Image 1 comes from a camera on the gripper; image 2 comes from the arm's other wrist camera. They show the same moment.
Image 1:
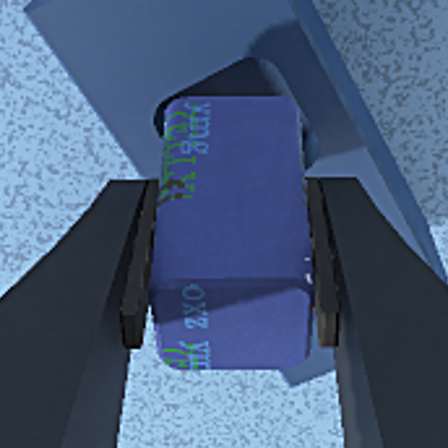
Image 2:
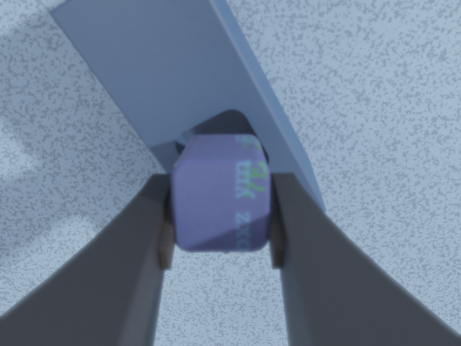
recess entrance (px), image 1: (237, 135)
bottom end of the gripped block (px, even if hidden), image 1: (233, 142)
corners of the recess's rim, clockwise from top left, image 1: (142, 111), (265, 46), (329, 159), (212, 215)
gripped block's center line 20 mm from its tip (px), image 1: (233, 238)
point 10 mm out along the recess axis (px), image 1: (236, 163)
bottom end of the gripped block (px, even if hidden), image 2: (224, 169)
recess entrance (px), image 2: (222, 153)
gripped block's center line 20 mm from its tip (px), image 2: (222, 188)
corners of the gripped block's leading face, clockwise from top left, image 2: (190, 137), (257, 136), (257, 200), (192, 201)
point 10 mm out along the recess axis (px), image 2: (222, 169)
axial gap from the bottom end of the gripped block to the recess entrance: 6.4 mm
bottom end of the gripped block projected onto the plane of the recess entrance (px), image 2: (224, 158)
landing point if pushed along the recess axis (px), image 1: (234, 125)

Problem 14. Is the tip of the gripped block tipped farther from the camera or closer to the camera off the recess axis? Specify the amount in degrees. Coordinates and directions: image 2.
16° farther

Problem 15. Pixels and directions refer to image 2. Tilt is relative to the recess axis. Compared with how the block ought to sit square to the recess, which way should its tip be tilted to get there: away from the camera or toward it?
Toward it

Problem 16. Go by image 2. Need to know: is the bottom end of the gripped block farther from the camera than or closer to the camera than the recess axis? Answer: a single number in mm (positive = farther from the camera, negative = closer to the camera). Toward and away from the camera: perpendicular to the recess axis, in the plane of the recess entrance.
1.9

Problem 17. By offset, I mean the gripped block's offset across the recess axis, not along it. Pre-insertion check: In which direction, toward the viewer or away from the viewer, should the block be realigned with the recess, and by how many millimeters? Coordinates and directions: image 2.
Toward the viewer, 1.9 mm

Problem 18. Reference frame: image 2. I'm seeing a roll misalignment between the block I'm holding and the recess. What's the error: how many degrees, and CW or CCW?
28° CW

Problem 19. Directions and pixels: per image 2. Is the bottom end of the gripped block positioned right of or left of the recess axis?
right

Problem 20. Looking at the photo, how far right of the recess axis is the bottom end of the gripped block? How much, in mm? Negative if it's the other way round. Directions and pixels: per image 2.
0.6
